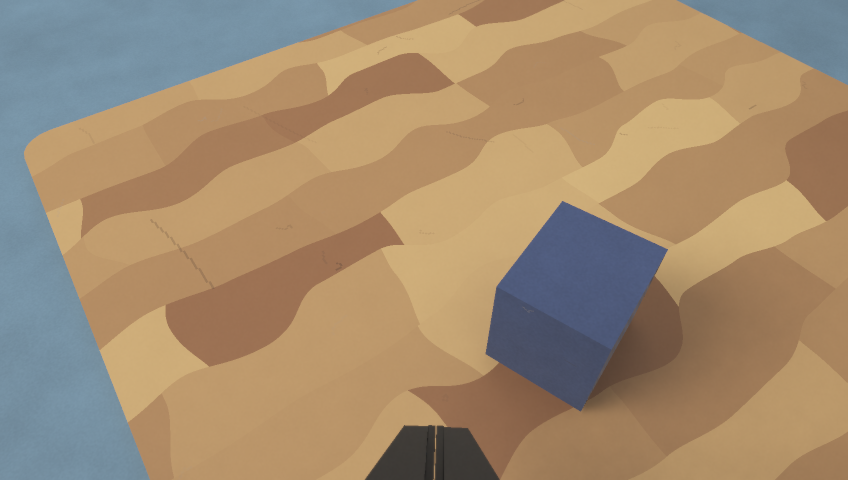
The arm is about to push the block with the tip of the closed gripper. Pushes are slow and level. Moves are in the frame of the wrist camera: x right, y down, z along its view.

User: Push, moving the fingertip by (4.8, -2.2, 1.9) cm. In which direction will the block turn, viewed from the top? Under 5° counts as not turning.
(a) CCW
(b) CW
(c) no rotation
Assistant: a

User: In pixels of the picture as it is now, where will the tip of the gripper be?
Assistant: (620, 323)

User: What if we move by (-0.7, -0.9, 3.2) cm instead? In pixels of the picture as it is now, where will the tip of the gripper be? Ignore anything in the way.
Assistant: (408, 362)

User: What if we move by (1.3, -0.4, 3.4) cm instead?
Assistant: (479, 379)

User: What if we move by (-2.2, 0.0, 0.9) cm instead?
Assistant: (344, 421)
